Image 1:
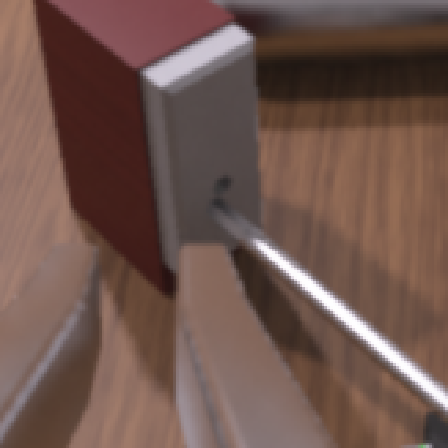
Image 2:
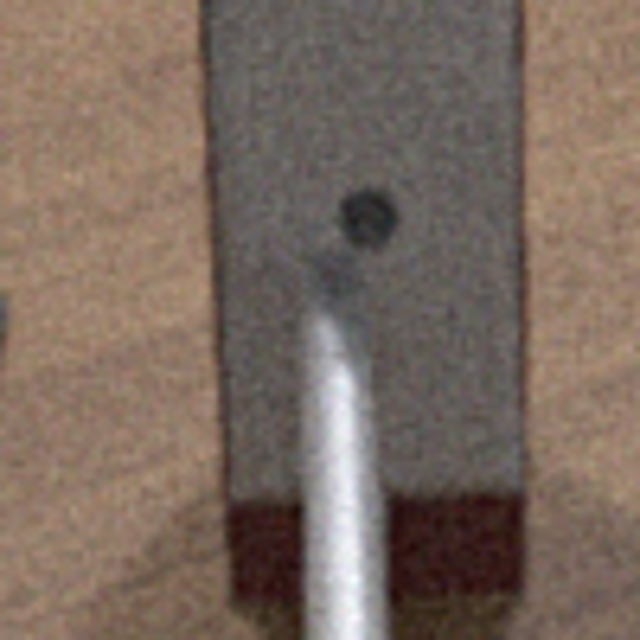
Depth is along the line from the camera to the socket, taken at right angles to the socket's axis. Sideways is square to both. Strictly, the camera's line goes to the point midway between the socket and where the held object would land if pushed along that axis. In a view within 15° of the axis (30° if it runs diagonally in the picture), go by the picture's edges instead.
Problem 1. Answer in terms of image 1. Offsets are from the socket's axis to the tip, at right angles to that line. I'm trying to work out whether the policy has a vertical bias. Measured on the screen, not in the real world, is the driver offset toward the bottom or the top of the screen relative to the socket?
Bottom
